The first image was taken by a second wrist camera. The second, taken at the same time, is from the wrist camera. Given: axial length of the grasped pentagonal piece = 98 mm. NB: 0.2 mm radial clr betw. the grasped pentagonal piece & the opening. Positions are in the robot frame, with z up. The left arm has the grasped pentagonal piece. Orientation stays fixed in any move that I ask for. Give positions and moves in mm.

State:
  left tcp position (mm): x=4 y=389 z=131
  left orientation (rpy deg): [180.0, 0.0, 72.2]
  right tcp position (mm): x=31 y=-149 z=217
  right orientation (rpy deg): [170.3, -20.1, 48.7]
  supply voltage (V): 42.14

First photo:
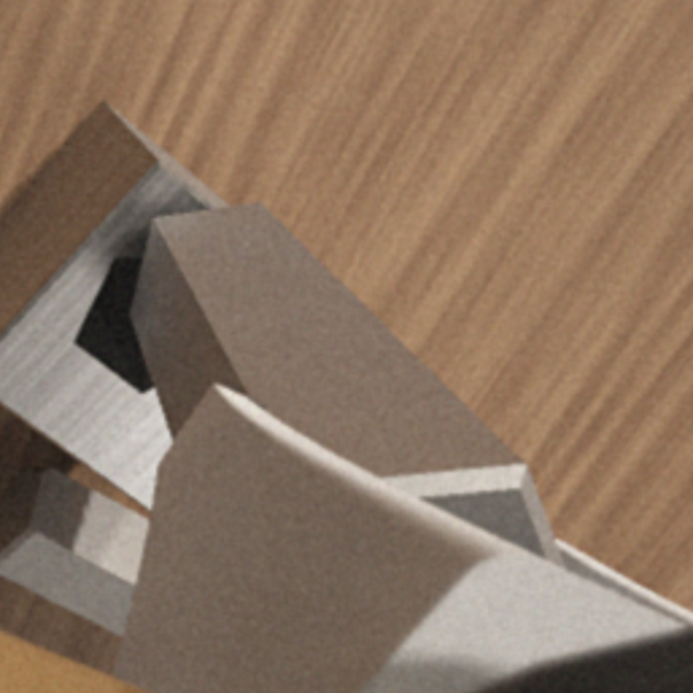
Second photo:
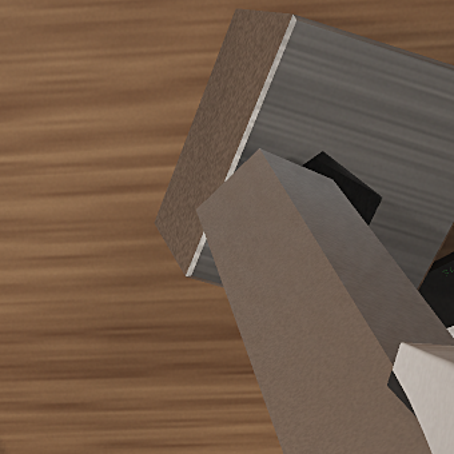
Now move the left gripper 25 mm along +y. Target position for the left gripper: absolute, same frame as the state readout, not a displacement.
x=4 y=414 z=131
